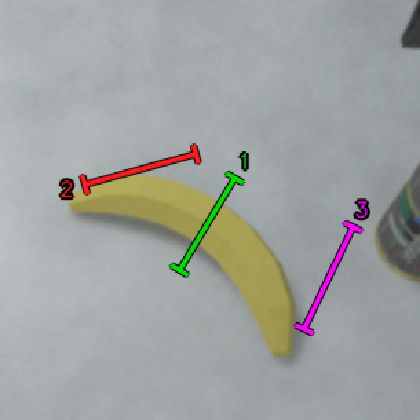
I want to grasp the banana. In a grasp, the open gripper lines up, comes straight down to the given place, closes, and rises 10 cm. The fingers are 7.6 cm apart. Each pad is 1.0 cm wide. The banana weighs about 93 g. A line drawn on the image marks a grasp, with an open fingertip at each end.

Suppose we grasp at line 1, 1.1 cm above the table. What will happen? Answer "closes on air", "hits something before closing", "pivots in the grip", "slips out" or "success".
success
